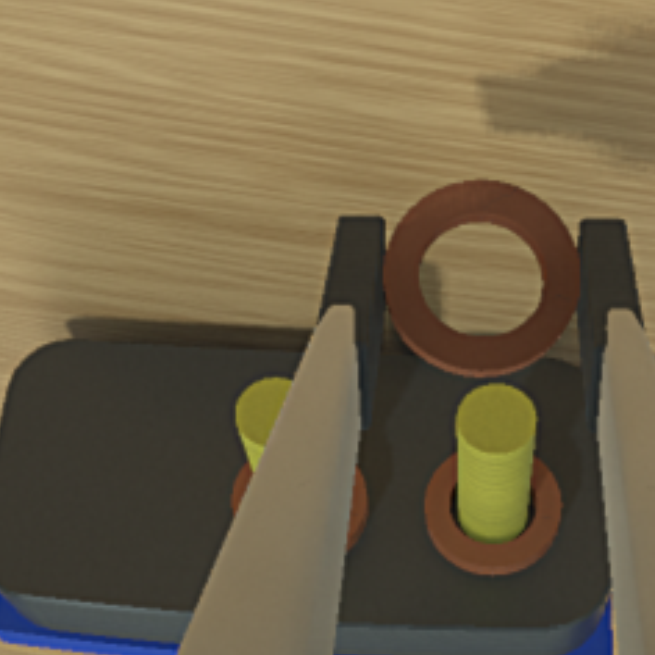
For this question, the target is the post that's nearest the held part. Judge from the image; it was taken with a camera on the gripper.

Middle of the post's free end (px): (496, 418)
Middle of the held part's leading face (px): (480, 282)
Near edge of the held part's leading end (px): (475, 377)
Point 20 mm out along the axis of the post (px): (499, 354)
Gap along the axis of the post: 42.4 mm
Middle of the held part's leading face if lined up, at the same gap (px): (502, 265)
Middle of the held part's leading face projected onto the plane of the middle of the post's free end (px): (478, 433)
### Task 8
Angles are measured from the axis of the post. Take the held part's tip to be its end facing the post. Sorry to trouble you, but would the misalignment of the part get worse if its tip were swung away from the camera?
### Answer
Yes
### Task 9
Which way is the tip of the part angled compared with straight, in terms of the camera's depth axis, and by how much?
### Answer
Away from the camera, 19°
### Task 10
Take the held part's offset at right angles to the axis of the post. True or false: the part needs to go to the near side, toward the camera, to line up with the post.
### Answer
False
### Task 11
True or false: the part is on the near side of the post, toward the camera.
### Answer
True
